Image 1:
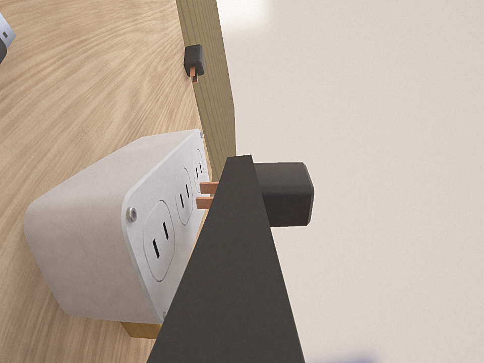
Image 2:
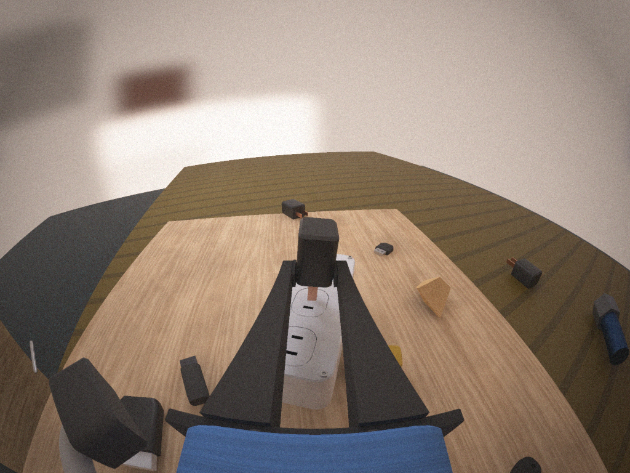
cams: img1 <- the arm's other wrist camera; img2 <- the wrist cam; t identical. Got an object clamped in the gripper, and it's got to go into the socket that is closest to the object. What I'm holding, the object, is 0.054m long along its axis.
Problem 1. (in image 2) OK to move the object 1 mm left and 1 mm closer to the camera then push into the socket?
No. Tilt the object's rear end 5° left, pivoting on its tip. Turn it 13° clockwise, as seen from its rear end. Then make that move, and guide it straight in.
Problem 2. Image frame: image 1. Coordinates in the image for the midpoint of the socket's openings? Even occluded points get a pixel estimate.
(184, 195)
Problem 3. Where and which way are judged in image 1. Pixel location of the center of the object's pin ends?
(198, 195)
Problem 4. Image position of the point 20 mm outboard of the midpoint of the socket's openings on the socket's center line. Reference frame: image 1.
(224, 191)
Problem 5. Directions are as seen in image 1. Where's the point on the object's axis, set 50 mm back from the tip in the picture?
(299, 193)
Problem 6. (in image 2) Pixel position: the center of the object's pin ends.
(311, 294)
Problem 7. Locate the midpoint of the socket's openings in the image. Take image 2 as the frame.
(310, 301)
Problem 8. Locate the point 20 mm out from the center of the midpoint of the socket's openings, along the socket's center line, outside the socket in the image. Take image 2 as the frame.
(310, 280)
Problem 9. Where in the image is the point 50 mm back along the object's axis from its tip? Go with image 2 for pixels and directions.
(318, 232)
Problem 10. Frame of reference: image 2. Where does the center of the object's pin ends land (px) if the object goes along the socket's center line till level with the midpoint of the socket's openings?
(311, 300)
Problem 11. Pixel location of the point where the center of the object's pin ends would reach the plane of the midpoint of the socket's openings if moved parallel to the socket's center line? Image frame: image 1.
(185, 196)
